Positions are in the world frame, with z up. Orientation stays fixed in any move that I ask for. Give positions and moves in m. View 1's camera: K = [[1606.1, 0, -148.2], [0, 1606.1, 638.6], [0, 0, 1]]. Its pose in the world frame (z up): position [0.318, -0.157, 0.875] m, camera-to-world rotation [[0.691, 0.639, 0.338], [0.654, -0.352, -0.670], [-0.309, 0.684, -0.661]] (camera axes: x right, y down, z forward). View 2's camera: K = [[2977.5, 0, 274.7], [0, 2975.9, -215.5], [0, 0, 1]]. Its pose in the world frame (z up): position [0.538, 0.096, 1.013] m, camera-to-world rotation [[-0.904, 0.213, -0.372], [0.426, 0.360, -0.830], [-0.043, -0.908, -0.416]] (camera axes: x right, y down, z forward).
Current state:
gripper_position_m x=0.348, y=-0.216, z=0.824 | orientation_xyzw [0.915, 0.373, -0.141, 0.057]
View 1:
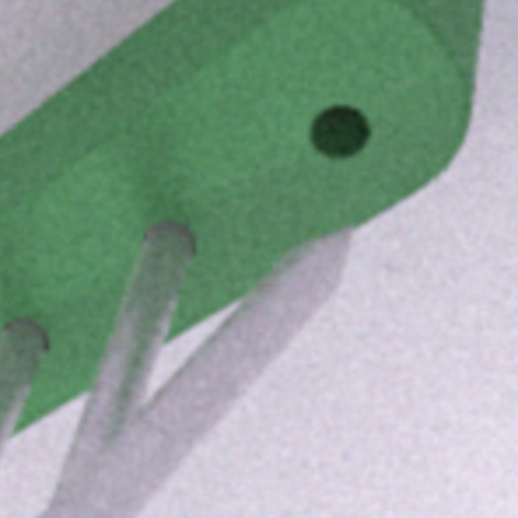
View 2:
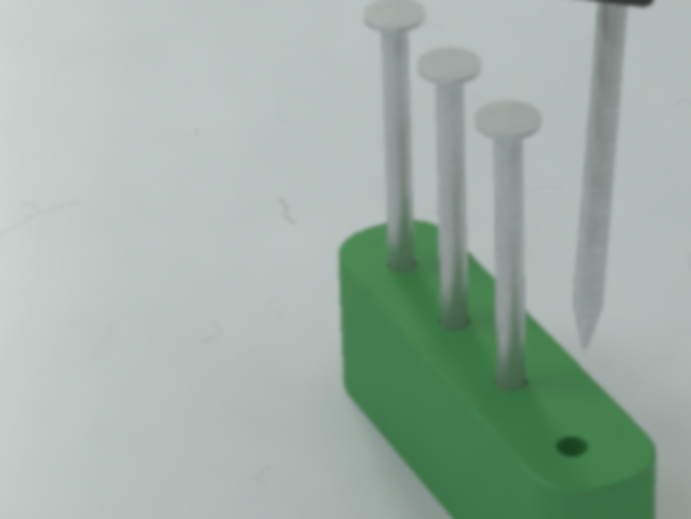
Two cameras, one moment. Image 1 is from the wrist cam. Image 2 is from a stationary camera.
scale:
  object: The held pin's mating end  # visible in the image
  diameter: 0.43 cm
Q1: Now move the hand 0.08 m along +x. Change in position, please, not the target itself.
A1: x=0.080, y=0.000, z=0.000

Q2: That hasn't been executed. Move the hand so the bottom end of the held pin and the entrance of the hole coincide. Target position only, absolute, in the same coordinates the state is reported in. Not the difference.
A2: x=0.348, y=-0.219, z=0.805
